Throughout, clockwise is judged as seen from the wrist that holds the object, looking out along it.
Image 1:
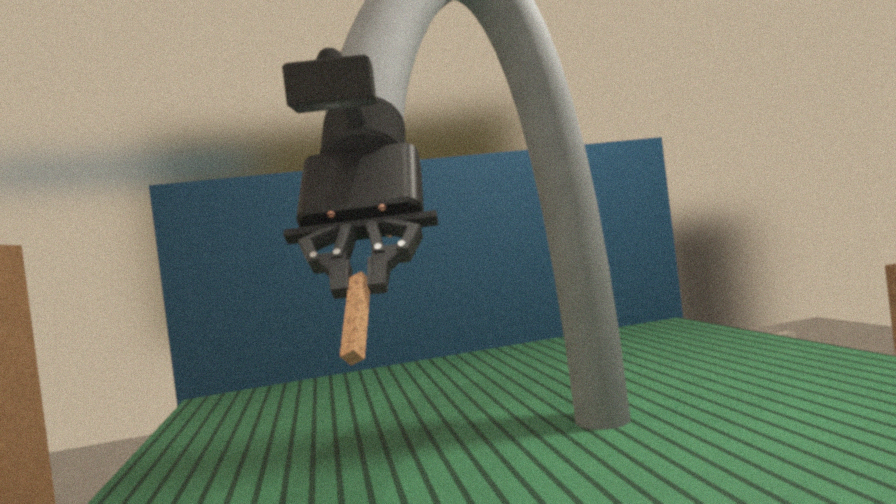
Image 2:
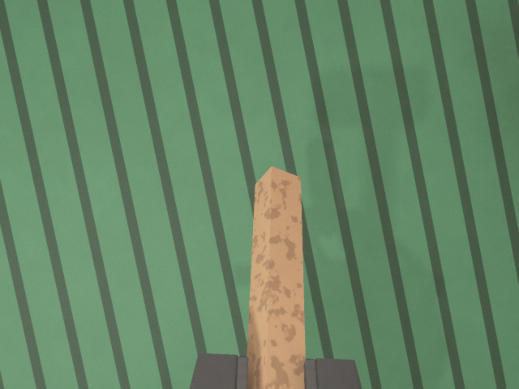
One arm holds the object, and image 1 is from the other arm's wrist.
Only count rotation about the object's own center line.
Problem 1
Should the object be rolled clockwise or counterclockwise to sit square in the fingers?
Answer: Counterclockwise
